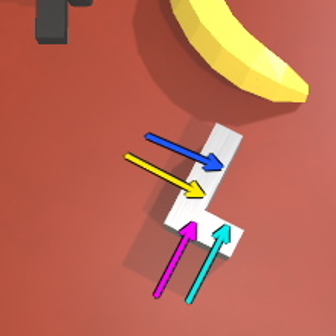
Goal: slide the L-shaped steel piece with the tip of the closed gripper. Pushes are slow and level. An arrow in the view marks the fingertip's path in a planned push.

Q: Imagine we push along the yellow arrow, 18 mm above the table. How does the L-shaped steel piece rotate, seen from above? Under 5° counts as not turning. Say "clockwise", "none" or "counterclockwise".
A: none

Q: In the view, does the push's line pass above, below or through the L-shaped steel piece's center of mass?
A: Through it

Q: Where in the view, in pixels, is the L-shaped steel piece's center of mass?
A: [206, 198]

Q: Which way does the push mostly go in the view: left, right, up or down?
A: right

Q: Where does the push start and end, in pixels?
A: From [127, 155] to [201, 194]
